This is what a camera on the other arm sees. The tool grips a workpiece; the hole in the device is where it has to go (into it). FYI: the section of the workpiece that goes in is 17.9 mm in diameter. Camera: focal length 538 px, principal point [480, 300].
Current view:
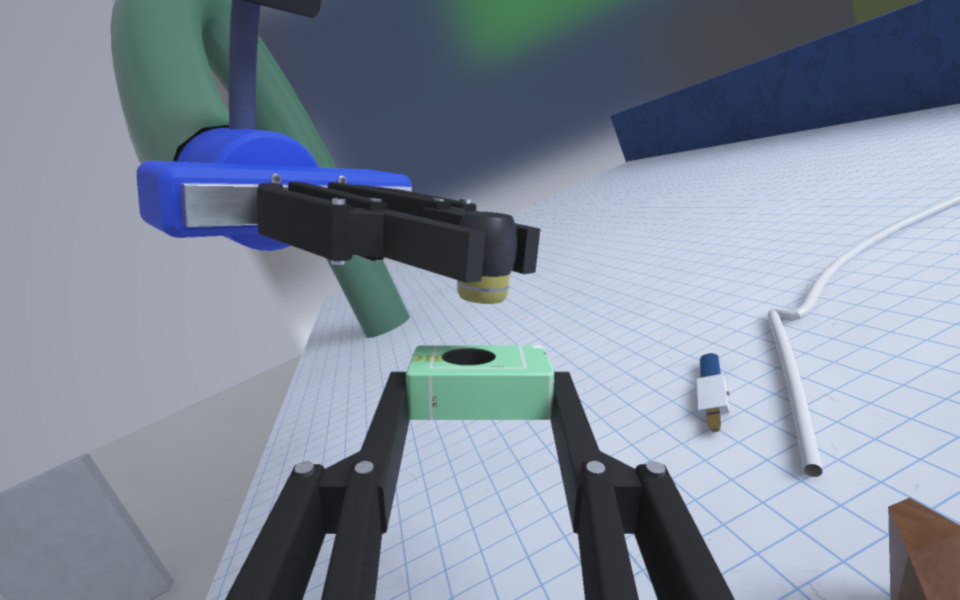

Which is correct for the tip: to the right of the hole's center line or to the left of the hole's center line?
Right
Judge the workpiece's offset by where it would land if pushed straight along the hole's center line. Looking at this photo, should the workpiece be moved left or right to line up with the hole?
It should be moved left.
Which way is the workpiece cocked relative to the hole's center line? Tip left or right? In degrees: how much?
5° left
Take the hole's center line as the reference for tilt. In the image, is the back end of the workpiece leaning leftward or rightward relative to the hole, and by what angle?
Rightward, 5°
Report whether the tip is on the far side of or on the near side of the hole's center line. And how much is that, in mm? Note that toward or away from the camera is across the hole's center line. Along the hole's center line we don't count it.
0.1 mm to the far side
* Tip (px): [482, 297]
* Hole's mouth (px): [468, 356]
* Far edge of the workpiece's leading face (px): [481, 291]
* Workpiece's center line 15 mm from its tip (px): [485, 254]
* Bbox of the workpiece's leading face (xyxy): [459, 291, 504, 303]
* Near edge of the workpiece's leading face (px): [482, 303]
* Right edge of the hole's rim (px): [494, 356]
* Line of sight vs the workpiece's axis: 75°
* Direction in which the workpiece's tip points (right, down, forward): [-0.08, 0.96, 0.27]
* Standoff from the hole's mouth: 21.1 mm
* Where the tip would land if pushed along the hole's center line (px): [482, 356]
